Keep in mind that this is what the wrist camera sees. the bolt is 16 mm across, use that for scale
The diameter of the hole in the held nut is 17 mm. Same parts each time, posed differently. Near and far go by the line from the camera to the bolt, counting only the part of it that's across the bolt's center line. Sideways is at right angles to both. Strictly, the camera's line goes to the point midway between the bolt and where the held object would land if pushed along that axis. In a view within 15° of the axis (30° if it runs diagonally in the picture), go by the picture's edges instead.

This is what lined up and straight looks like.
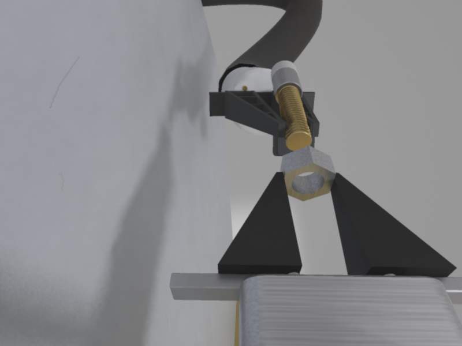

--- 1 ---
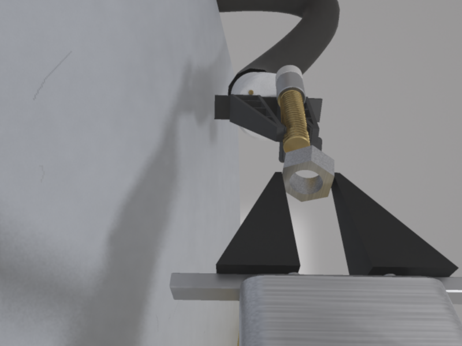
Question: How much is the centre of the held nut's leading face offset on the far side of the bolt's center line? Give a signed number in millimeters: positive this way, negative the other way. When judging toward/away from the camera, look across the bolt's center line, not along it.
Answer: 3.0
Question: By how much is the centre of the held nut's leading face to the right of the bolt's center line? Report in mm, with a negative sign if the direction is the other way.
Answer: 4.6
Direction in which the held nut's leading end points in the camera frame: [0.24, -0.64, 0.73]

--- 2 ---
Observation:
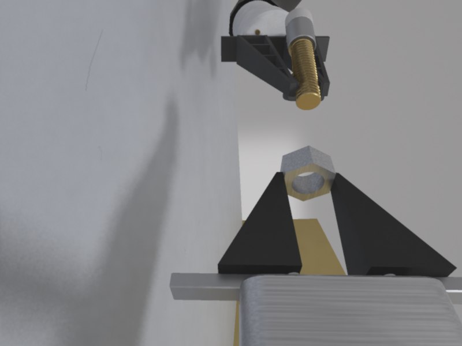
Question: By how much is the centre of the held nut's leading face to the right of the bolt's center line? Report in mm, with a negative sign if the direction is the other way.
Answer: -6.4
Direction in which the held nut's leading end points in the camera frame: [0.02, -0.71, 0.70]

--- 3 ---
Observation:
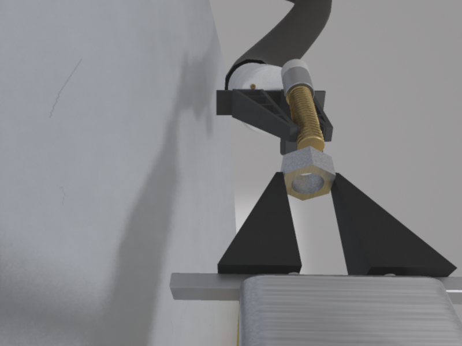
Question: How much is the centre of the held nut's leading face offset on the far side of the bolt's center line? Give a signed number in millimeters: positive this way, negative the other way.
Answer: 1.0
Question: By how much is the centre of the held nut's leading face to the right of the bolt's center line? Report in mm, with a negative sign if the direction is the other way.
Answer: -5.3
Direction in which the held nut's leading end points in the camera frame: [0.05, -0.74, 0.67]

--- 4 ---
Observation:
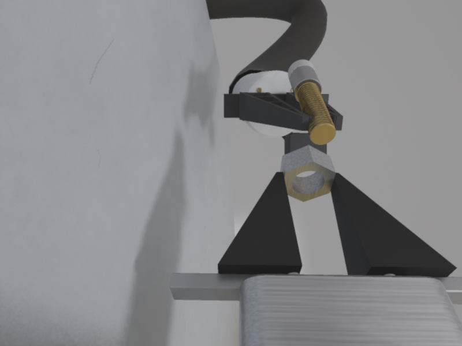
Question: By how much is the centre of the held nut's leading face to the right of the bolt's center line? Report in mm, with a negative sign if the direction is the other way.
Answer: -15.1
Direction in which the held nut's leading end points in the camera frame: [0.02, -0.67, 0.74]

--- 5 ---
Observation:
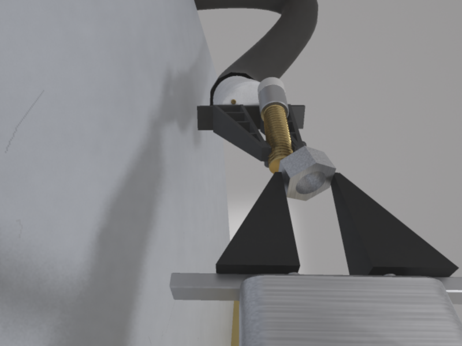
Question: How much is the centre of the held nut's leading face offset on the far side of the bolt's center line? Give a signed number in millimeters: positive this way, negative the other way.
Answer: -4.3
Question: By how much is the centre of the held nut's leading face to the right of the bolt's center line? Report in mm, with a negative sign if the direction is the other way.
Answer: 9.9
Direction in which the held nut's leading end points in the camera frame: [-0.27, -0.69, 0.68]

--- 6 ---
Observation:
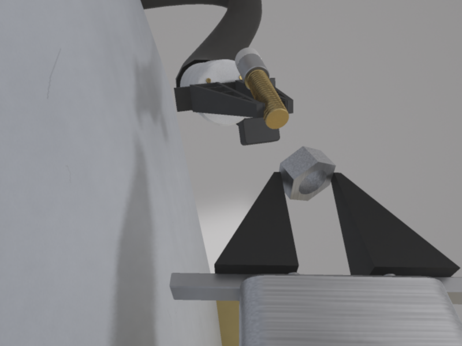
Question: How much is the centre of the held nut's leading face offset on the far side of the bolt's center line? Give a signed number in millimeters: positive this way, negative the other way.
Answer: 4.1
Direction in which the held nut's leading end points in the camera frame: [-0.40, -0.64, 0.66]

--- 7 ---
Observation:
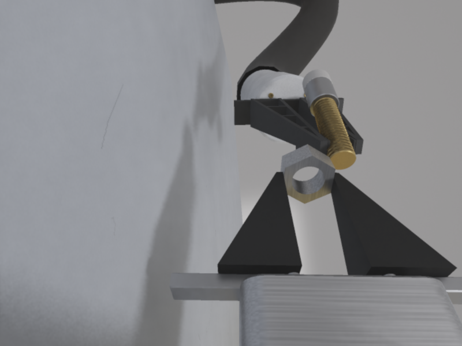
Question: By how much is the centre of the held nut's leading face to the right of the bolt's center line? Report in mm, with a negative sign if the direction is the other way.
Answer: -21.1
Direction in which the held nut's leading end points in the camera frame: [0.03, -0.50, 0.86]
